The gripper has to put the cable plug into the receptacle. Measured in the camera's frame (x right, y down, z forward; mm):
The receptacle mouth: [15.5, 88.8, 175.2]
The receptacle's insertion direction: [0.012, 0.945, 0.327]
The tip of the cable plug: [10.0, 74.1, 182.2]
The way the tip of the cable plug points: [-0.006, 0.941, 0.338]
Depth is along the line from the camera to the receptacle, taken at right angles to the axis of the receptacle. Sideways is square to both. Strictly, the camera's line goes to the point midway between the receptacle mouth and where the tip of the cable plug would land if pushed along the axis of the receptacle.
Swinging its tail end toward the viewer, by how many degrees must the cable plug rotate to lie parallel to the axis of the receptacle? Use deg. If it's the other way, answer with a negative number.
-1
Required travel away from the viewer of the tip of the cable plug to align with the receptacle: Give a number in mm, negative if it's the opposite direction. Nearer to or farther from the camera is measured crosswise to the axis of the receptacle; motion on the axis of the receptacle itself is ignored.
-11.0
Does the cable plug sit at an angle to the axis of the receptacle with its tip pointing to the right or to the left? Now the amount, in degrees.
1° left
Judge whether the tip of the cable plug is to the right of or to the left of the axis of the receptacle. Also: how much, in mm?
6.3 mm left
